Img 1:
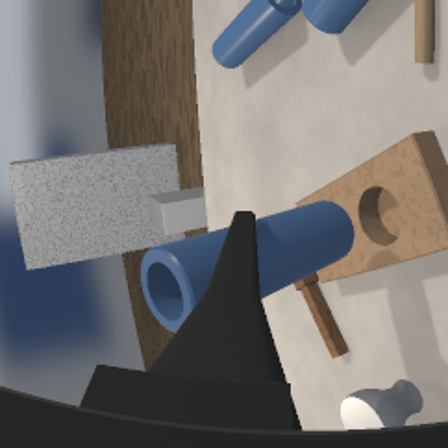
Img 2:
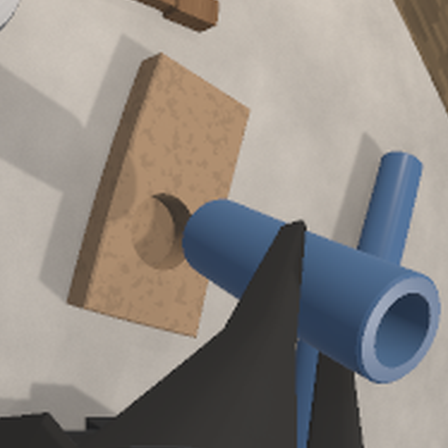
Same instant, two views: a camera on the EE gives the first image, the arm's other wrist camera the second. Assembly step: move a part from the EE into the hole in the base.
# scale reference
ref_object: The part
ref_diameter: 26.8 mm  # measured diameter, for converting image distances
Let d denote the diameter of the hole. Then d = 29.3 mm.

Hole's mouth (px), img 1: (379, 216)
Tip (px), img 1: (327, 231)
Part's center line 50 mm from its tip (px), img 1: (244, 263)
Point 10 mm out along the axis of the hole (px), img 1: (364, 220)
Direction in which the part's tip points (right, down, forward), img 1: [0.65, -0.08, 0.76]
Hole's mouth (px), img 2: (164, 231)
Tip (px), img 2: (218, 238)
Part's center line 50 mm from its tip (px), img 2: (310, 286)
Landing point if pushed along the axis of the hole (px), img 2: (163, 237)
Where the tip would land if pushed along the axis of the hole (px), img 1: (381, 214)

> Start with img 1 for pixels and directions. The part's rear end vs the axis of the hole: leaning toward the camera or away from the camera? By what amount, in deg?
Toward, 17°

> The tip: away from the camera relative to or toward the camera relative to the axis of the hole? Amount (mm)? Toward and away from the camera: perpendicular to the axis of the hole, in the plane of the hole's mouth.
Toward, 2.0 mm

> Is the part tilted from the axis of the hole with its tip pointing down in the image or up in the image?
Up

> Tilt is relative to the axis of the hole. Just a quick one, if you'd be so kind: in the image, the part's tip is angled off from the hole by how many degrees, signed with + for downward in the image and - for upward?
-4°

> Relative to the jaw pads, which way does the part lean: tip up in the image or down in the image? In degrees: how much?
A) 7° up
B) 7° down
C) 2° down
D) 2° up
B

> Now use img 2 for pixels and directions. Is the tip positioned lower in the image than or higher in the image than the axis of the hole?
Lower

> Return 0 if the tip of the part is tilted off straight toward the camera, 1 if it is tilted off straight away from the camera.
1

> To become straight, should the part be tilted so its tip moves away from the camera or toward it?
It should be tilted so its tip moves toward the camera.
